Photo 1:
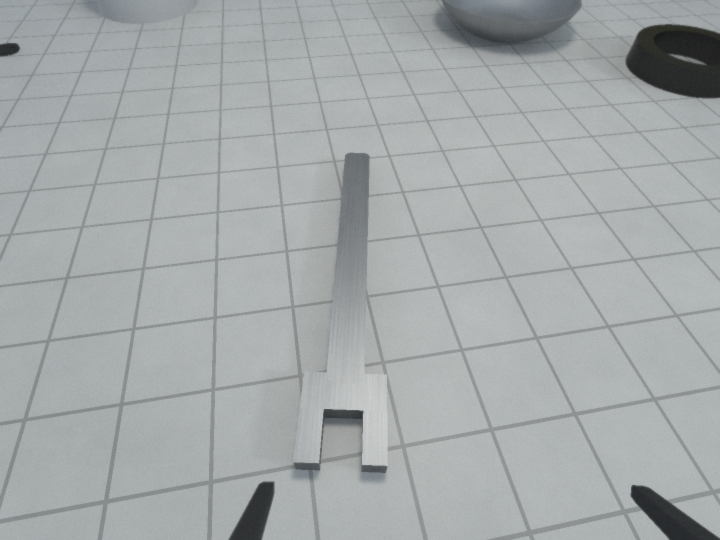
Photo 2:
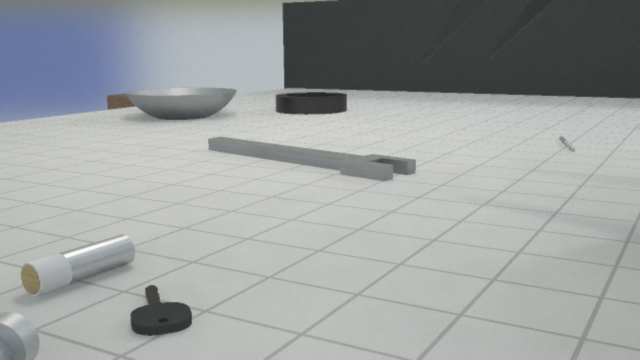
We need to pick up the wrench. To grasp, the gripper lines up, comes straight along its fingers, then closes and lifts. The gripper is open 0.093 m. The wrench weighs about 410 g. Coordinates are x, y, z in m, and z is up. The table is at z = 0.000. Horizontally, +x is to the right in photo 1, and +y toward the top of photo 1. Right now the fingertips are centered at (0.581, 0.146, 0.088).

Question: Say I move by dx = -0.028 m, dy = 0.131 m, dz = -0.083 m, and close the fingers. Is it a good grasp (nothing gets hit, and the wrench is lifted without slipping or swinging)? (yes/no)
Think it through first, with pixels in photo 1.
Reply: Open fingertips: (271, 282) and (428, 285)
Their height above the table: 0.005 m
Way in: clear.
The fingers overlap it by 0.011 m from their tips.
Width at the pads: 0.018 m
Once gripped, the pads press on it head-on.
Weight: about 410 g
Center of mass: (350, 285)
The pads can hold that.
Answer: yes

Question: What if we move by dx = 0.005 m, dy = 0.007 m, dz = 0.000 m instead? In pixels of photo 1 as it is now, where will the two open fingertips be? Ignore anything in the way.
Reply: (296, 459) and (639, 463)

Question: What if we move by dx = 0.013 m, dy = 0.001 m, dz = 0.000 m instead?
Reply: (324, 483) and (677, 487)

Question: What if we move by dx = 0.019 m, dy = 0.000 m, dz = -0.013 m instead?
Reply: (348, 498) and (674, 501)
